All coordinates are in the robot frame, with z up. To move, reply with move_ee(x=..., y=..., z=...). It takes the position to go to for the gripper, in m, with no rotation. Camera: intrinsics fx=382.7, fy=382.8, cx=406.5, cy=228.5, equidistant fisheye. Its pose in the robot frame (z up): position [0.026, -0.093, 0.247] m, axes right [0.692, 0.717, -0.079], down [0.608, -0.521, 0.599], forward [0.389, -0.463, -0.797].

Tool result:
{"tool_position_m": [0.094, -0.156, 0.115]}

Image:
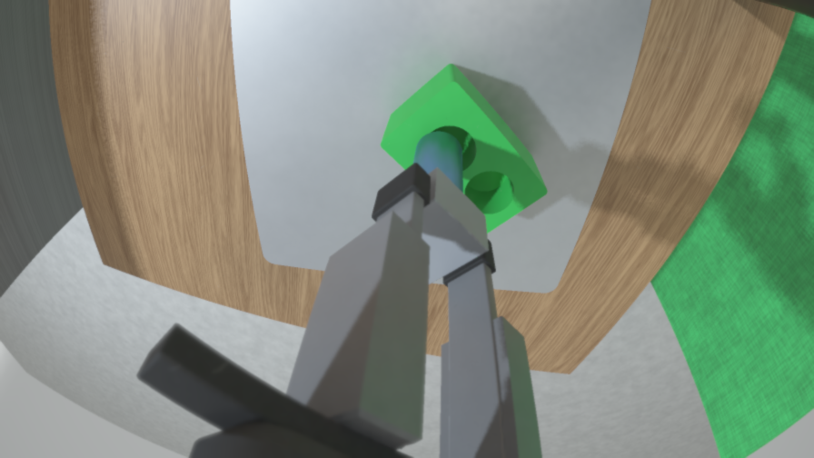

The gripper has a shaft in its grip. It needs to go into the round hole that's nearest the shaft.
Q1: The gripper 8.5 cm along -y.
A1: move_ee(x=0.094, y=-0.241, z=0.115)
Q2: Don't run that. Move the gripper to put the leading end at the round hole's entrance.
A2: move_ee(x=0.099, y=-0.152, z=0.110)
